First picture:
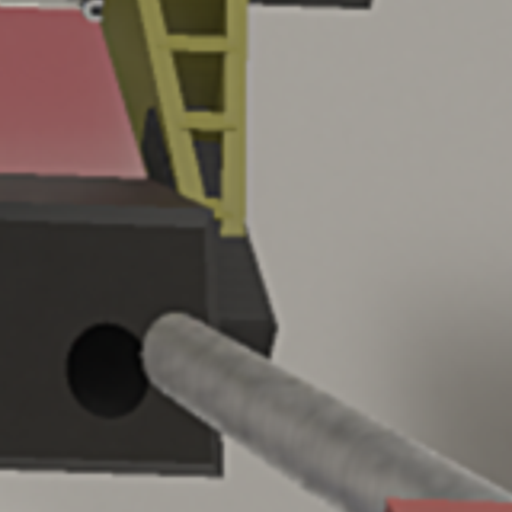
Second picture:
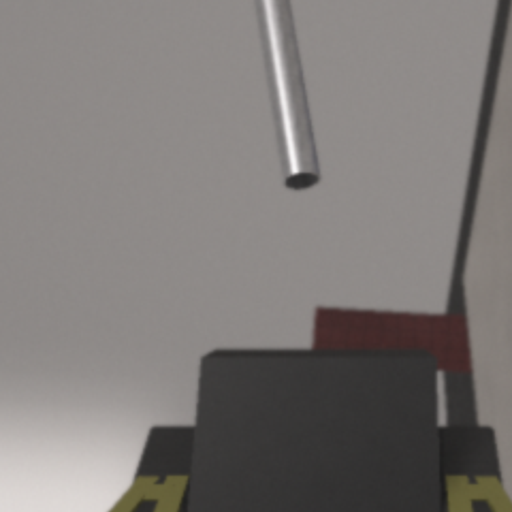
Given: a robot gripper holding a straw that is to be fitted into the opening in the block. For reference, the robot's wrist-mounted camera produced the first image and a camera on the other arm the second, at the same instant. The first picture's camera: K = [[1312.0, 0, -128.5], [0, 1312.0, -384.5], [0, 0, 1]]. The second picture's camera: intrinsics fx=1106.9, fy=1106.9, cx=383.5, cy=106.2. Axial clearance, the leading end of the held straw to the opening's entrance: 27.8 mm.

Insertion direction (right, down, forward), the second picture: [0.00, 0.87, -0.50]
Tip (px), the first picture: [177, 353]
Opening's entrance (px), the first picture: [108, 370]
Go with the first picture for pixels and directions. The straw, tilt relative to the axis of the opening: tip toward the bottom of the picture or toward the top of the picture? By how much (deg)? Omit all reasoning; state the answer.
Up, 2.0°
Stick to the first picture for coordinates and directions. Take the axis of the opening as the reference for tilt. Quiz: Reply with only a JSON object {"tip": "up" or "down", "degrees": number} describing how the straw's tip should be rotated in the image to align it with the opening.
{"tip": "down", "degrees": 2.0}
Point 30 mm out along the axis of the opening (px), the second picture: [305, 188]
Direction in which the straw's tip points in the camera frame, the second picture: [0.18, 0.84, -0.51]
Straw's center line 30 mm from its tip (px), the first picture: [394, 489]
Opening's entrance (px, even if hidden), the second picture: [298, 377]
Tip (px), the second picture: [301, 181]
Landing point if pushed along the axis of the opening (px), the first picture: [107, 289]
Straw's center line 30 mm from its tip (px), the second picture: [275, 21]
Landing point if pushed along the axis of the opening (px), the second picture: [294, 362]
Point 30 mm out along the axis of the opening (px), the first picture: [187, 465]
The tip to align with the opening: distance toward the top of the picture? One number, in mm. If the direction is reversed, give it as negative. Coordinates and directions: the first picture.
-7.3
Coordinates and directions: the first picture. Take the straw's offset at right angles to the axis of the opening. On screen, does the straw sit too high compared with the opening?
Yes
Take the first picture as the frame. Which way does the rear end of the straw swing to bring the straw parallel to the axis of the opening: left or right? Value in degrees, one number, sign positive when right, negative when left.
-10.4
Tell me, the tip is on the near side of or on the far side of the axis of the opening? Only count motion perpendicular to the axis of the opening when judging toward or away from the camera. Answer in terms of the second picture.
Near side
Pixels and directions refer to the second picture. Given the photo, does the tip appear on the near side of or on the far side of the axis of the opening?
Near side
